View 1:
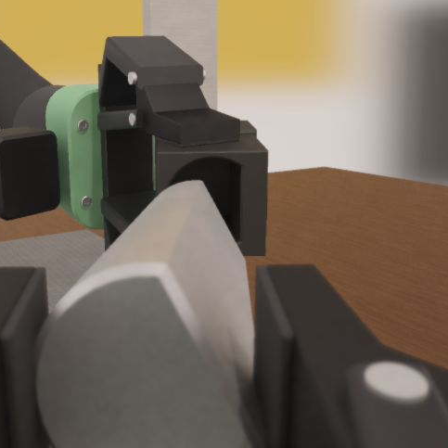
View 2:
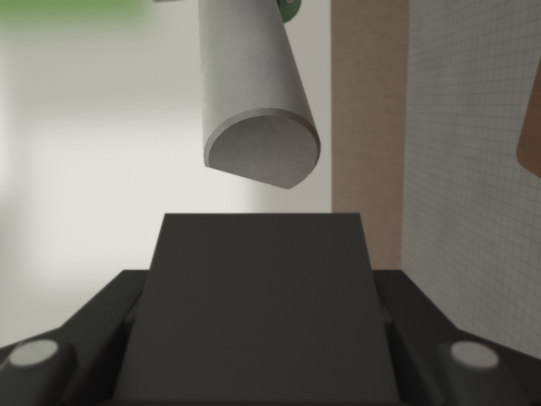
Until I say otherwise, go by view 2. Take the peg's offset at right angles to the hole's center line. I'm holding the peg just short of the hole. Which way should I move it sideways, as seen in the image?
Right.
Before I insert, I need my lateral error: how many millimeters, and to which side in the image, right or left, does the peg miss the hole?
0.9 mm, left
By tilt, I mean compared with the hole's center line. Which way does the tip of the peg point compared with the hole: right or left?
Right
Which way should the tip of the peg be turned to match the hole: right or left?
Left
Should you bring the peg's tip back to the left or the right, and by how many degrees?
The left, 8°
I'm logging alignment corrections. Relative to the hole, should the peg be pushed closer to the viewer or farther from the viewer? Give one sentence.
It should be pushed farther from the viewer.
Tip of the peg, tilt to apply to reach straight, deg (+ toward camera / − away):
6°
